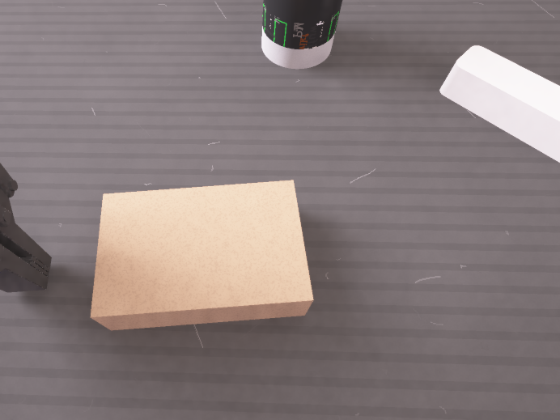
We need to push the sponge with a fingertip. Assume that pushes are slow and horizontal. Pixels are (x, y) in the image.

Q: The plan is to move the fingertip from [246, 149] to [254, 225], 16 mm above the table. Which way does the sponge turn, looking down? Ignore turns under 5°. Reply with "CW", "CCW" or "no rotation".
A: CW
